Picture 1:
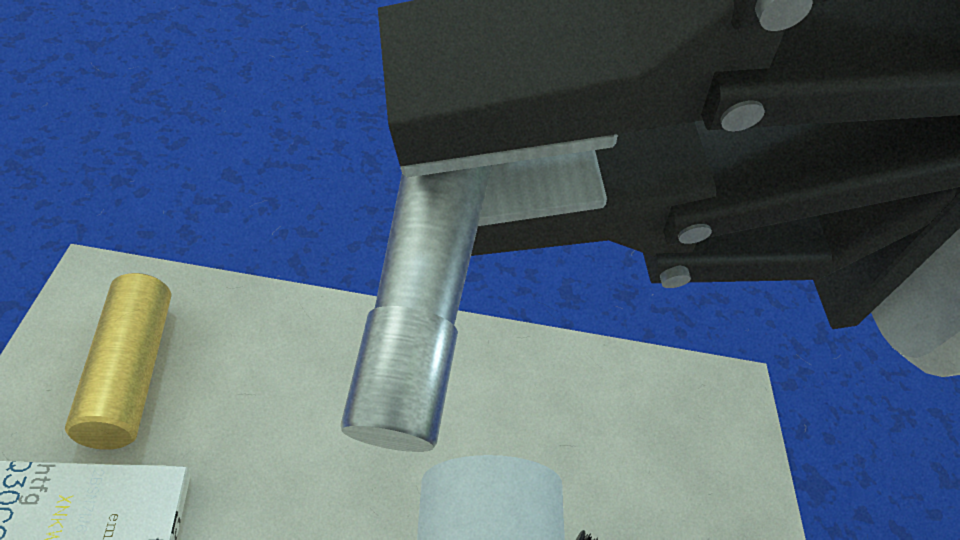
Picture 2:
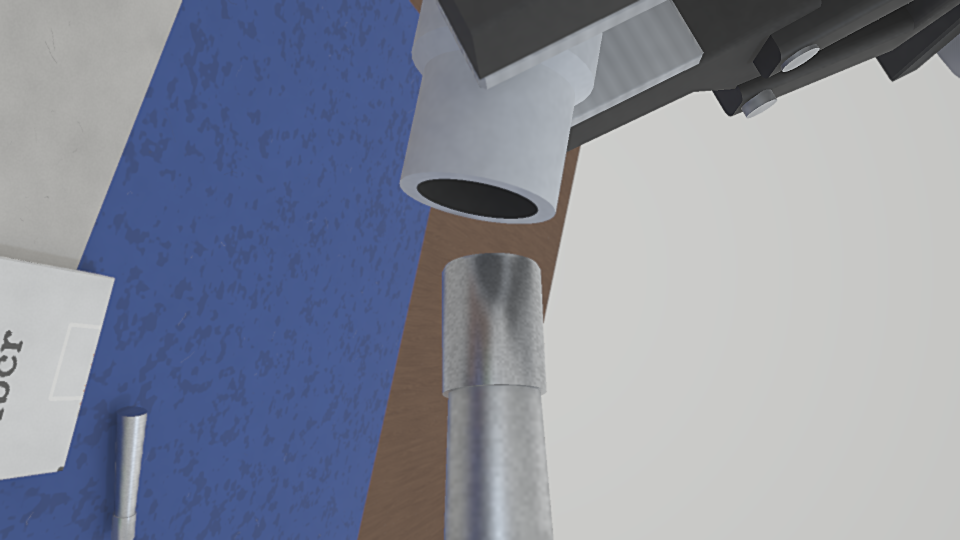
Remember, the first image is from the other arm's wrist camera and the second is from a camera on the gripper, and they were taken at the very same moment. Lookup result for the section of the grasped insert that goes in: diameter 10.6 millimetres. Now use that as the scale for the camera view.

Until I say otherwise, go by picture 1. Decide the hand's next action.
Swing the grasped insert's tail end 7° left and 13° to the far side, pivoting on its tip. Shift the grasped insert 11 mm right and 1 mm to the far side. Then push it straight in.
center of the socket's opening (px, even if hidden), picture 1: (491, 484)
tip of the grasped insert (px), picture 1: (387, 439)
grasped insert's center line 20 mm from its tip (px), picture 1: (423, 274)
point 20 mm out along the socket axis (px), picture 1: (494, 326)
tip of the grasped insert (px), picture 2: (491, 269)
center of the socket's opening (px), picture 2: (477, 200)
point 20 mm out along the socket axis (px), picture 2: (435, 414)
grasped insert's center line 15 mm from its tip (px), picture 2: (495, 409)
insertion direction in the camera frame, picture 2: [0.18, -0.97, 0.17]
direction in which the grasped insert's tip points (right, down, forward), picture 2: [-0.02, -0.95, 0.32]
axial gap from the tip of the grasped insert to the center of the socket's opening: 4 mm
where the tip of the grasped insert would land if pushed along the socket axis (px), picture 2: (498, 231)
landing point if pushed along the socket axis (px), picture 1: (383, 476)
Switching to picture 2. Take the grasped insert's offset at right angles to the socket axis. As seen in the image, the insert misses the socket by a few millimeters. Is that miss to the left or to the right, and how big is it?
To the right, 3 mm
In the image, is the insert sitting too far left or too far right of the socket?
Right
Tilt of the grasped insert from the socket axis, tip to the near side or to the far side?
far side
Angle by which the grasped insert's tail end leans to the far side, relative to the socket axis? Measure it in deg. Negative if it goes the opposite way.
-9
